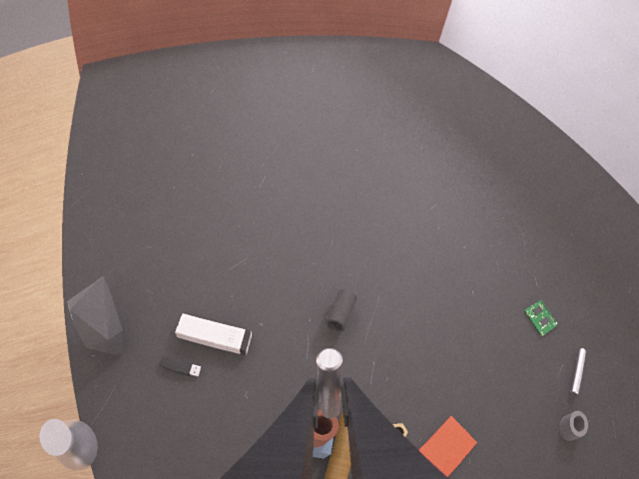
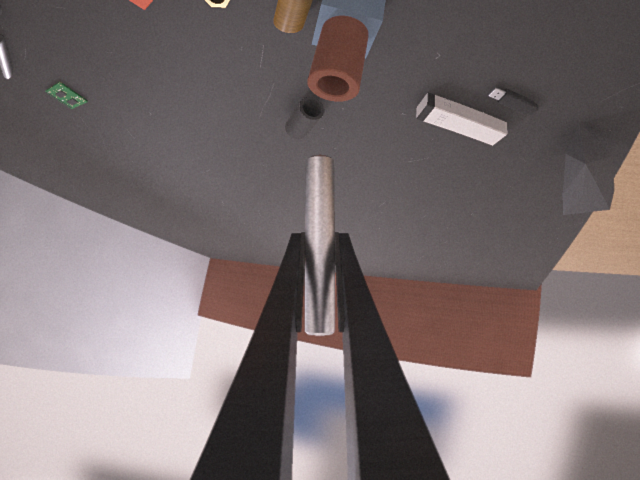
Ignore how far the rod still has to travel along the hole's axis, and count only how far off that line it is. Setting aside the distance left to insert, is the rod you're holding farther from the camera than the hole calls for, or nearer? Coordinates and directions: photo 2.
Farther
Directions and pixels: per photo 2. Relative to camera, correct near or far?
Near
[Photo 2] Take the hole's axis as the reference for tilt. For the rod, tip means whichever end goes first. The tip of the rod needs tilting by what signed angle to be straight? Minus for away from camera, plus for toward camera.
-6°
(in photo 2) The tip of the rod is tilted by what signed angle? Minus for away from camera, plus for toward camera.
+6°
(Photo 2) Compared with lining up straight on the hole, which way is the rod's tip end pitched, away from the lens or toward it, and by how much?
Toward the lens, 6°
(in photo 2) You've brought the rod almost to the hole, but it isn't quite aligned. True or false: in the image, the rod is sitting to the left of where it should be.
False
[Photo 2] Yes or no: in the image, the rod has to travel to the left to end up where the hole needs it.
Yes
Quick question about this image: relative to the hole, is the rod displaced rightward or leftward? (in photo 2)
It's displaced rightward.
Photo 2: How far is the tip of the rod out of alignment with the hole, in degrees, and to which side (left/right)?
11 degrees, left
